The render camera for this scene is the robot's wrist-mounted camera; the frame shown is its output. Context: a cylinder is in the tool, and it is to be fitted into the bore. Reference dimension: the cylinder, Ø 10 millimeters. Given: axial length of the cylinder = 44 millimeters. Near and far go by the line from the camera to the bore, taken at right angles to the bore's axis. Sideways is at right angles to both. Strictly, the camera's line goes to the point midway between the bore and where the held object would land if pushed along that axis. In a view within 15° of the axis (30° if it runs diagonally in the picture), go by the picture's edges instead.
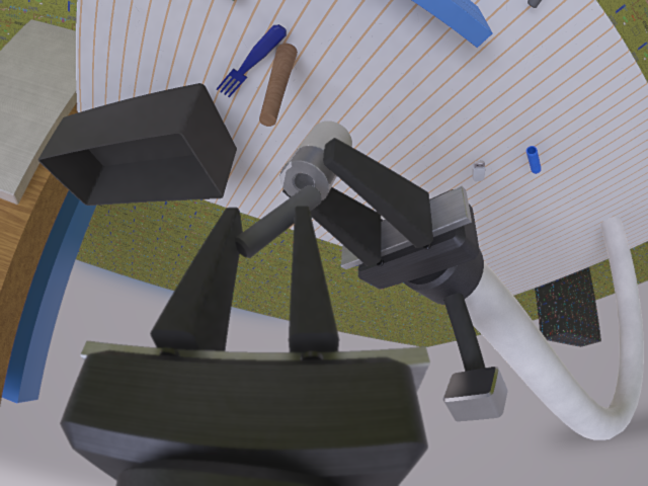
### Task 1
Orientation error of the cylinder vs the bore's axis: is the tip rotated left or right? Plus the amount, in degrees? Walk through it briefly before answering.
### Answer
Tip at (314, 193)
30 mm back along its center line: (266, 230)
If it were straight, that would be at (289, 238)
The difference has a component of 24.2 px left
At about 2.51 px/mm, that's 24.2 / 2.51 = 9.6 mm
Its back end leans asin(9.6 / 30) = 19° that way, so its tip points right
=> Right, 19°

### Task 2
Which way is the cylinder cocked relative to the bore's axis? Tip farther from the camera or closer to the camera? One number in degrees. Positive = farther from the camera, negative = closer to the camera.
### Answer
-11
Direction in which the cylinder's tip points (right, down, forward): [0.66, -0.55, 0.52]

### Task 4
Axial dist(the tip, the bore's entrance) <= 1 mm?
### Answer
No
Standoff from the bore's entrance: 6.0 mm
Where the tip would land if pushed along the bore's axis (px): (319, 185)
